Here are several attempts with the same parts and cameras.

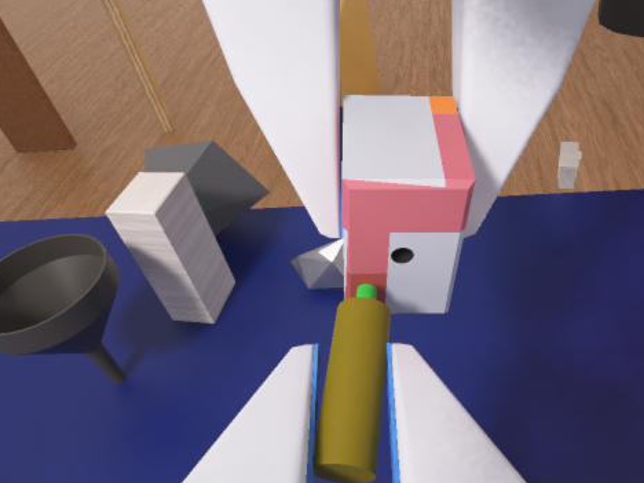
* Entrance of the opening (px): [402, 255]
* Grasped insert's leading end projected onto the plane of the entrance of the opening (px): [366, 281]
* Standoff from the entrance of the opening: 0.0018 m

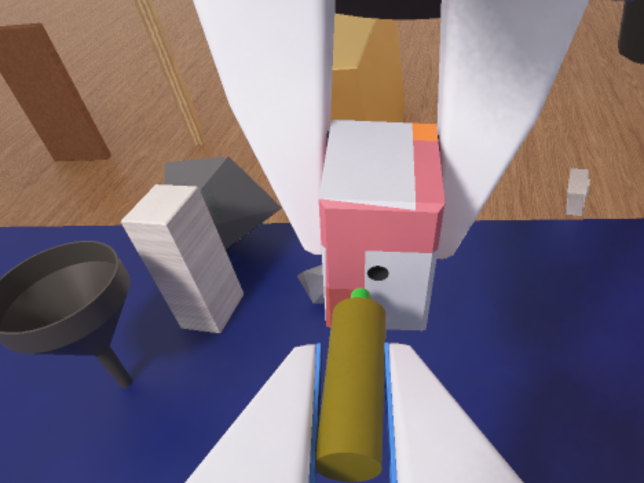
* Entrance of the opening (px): [378, 273]
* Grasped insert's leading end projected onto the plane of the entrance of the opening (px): [361, 283]
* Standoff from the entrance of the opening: 0.0027 m

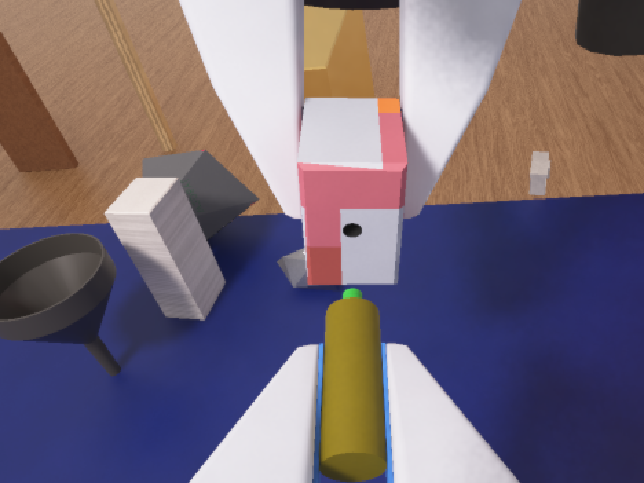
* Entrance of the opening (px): [352, 230]
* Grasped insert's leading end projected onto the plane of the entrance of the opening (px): [352, 230]
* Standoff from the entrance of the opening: 0.0173 m

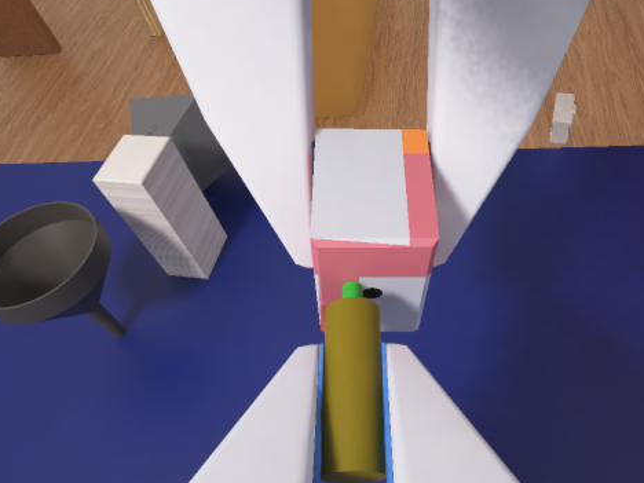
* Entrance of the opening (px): [371, 293]
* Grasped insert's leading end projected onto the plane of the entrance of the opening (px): [352, 285]
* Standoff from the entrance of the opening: 0.0001 m

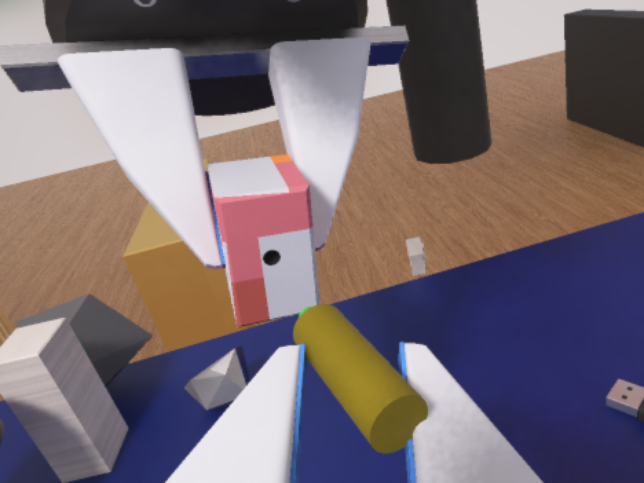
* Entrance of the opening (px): [271, 257]
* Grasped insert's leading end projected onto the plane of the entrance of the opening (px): [278, 247]
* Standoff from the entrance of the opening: 0.0292 m

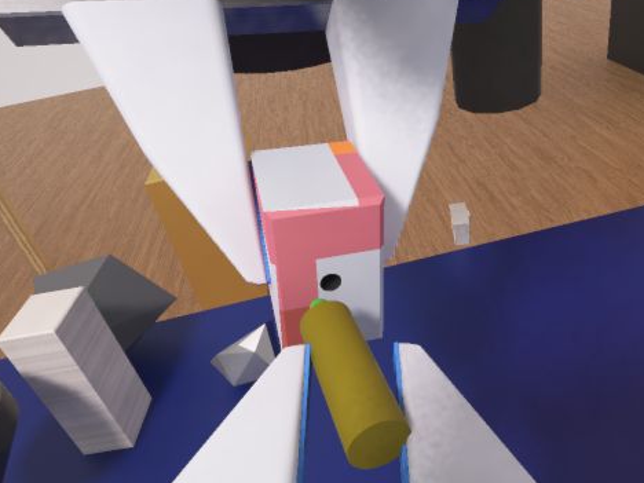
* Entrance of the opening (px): [330, 282]
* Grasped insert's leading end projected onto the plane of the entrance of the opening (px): [317, 300]
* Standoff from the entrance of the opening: 0.0016 m

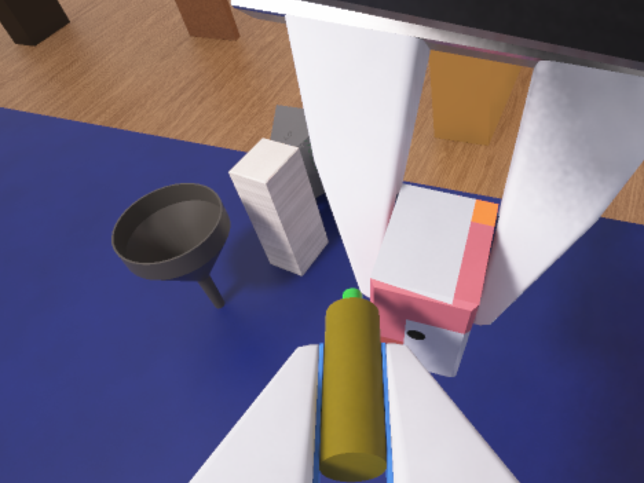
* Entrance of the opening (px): [416, 335]
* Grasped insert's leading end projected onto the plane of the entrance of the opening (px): [358, 279]
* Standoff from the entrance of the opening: 0.0033 m

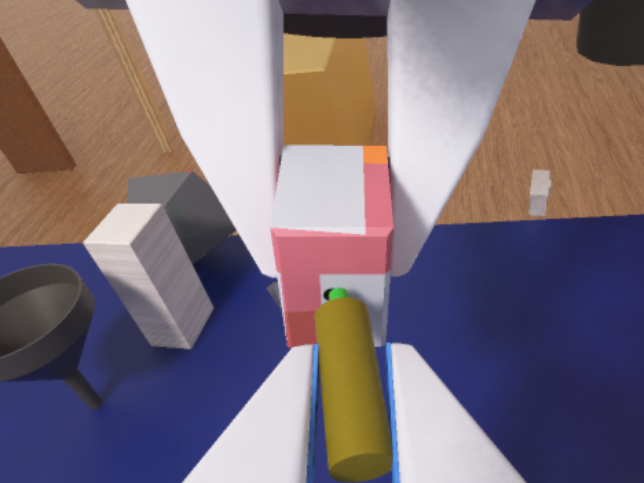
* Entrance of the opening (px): [334, 295]
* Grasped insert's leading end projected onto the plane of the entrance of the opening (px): [338, 285]
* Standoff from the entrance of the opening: 0.0019 m
